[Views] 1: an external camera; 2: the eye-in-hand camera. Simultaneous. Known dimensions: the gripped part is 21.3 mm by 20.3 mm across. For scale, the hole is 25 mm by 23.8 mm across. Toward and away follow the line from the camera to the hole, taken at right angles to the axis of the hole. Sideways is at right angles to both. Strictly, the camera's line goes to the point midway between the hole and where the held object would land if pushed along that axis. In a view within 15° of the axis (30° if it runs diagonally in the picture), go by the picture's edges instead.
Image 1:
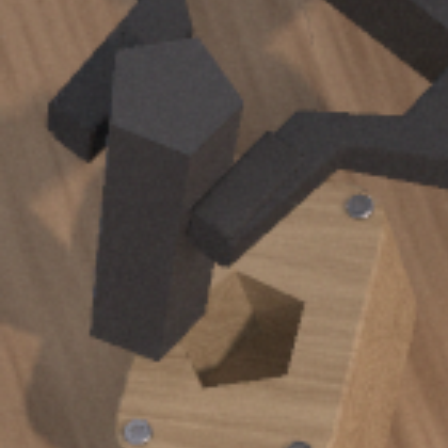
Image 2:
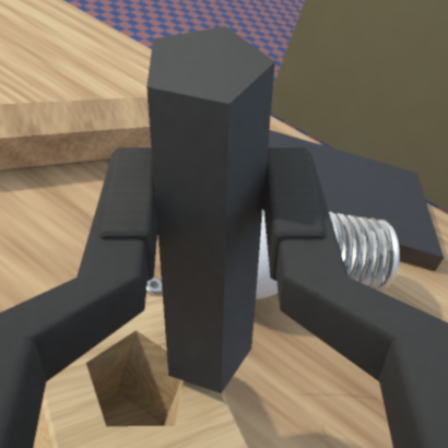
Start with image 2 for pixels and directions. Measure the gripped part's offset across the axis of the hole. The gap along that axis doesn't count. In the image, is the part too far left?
No

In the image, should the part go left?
Yes

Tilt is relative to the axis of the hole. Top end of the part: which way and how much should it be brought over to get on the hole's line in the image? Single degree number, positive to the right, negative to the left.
12°

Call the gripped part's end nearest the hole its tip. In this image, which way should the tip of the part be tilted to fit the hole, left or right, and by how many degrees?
Left, 12 degrees

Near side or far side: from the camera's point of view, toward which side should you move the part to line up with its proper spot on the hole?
Near side

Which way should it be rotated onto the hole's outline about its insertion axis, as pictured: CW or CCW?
CCW

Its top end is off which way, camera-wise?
Toward the camera.

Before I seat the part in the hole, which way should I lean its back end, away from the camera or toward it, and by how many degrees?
Away from the camera, by 11 degrees.
